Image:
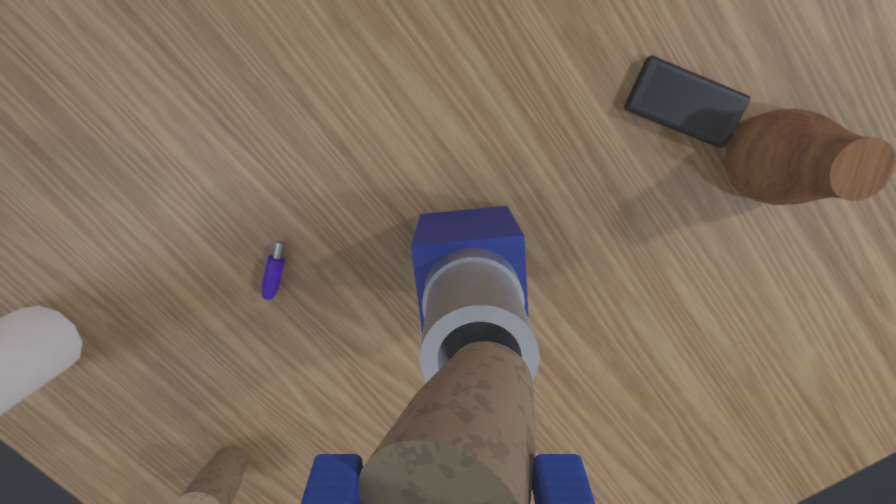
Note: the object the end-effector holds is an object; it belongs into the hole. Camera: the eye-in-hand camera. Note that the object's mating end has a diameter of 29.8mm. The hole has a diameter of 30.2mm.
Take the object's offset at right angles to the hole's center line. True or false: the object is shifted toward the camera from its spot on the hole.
True

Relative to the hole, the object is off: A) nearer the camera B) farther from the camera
A

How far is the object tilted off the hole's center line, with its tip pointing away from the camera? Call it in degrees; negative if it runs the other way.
3

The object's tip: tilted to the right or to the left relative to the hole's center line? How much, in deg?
16° right

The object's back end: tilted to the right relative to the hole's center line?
No
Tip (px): (489, 380)
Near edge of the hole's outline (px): (474, 321)
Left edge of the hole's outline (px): (437, 364)
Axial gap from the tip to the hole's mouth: 37 mm
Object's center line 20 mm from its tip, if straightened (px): (496, 430)
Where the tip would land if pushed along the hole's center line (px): (481, 320)
